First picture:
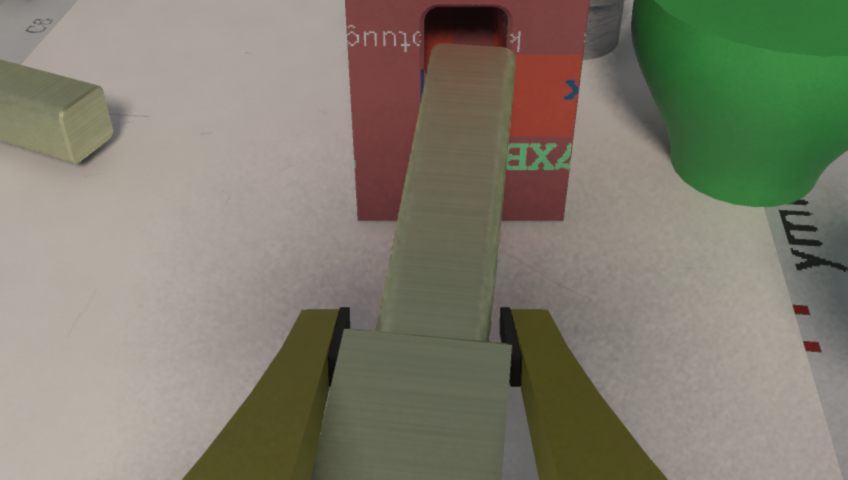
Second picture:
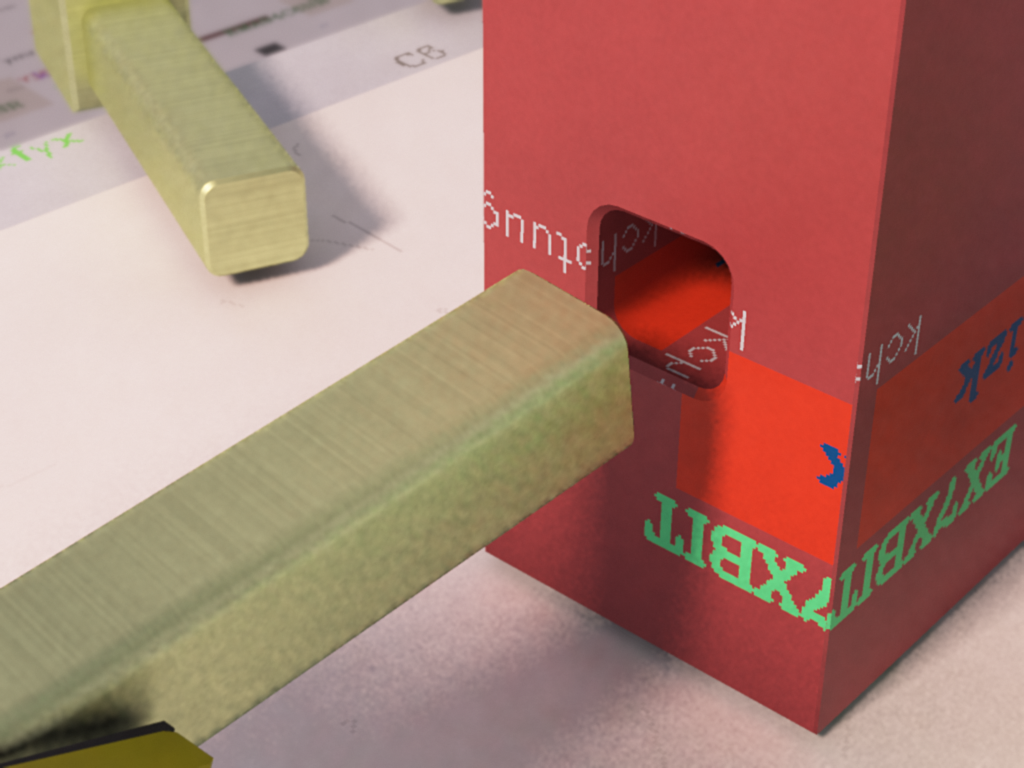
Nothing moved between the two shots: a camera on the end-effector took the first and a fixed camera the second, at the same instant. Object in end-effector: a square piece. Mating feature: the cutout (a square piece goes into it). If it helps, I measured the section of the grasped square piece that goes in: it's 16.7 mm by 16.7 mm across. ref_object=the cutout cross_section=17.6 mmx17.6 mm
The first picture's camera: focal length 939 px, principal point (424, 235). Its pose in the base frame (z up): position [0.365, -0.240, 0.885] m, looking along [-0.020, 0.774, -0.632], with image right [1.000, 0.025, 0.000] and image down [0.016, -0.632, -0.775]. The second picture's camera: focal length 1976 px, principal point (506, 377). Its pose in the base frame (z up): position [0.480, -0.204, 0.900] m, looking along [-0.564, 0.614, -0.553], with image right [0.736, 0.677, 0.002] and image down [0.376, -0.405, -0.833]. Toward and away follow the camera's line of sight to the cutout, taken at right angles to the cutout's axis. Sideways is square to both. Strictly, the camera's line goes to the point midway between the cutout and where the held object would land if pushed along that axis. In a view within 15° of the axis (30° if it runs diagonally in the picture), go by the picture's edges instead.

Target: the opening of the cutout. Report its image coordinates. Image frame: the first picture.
(465, 47)
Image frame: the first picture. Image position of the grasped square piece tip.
(472, 78)
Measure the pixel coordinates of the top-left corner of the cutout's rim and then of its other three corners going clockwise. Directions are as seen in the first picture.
(423, 8), (509, 8), (504, 83), (423, 83)
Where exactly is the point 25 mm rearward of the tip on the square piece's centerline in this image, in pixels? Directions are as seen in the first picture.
(460, 162)
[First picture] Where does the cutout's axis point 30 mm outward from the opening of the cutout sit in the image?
(470, 123)
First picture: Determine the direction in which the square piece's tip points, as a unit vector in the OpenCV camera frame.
[0.12, -0.73, 0.67]
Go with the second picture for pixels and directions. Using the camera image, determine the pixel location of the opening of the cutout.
(656, 303)
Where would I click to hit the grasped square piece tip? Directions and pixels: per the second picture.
(577, 355)
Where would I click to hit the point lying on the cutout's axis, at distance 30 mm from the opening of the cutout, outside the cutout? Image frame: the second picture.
(468, 423)
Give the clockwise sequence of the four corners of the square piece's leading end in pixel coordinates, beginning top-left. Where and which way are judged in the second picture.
(519, 265), (626, 326), (635, 445), (533, 381)
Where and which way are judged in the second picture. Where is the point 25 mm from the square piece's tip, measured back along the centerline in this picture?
(389, 478)
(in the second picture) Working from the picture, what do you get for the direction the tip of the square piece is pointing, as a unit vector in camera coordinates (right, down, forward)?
[0.74, -0.48, 0.47]
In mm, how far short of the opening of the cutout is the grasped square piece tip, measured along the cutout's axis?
14.4 mm
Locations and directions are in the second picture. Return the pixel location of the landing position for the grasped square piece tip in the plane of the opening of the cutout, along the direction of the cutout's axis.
(663, 300)
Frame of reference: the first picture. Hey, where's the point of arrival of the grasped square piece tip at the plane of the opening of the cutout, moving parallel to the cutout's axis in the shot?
(469, 43)
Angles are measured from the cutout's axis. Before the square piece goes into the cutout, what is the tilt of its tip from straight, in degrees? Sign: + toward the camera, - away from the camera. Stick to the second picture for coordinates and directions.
+11°
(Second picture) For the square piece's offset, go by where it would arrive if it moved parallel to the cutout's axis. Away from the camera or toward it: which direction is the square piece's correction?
Away from the camera.
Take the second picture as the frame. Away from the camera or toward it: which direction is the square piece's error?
Toward the camera.
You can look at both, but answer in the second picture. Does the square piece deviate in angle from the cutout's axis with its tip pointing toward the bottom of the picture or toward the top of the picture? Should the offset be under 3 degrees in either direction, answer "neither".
neither
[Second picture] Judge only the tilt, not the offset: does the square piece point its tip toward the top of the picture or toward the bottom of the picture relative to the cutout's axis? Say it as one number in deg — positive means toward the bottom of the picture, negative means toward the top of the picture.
0
